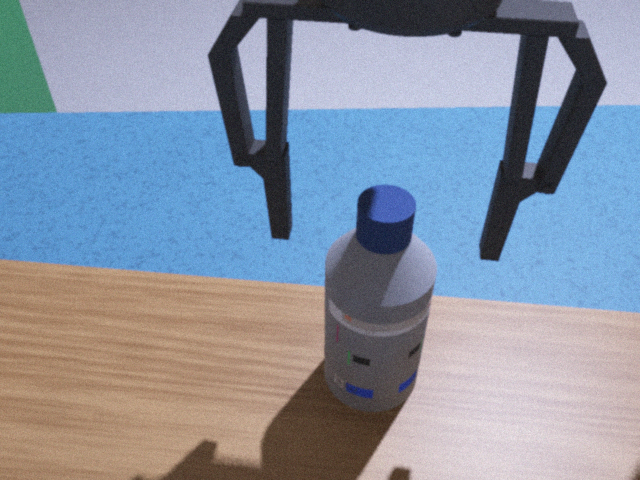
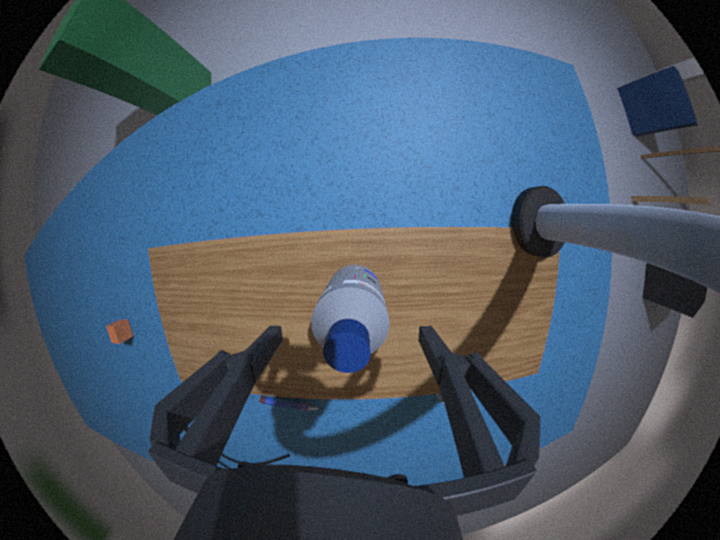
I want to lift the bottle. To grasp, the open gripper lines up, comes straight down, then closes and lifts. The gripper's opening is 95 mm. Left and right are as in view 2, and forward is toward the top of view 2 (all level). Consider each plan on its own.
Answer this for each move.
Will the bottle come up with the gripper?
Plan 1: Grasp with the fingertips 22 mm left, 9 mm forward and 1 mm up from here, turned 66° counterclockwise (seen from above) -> No.
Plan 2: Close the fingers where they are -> Yes.
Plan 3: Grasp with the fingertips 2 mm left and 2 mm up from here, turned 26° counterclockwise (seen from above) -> Yes.
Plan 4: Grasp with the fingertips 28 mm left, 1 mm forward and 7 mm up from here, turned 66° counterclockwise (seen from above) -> No.
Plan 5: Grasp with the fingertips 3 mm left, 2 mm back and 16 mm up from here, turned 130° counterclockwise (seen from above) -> Yes.
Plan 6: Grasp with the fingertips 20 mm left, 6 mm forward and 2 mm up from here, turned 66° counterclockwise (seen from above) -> No.
